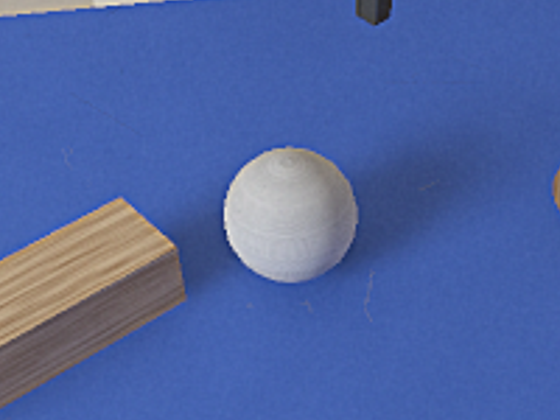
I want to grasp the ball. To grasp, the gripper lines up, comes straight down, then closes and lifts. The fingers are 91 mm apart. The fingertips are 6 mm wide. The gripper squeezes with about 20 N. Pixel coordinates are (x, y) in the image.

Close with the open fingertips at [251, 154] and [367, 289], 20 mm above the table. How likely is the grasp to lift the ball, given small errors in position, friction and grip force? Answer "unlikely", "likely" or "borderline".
likely
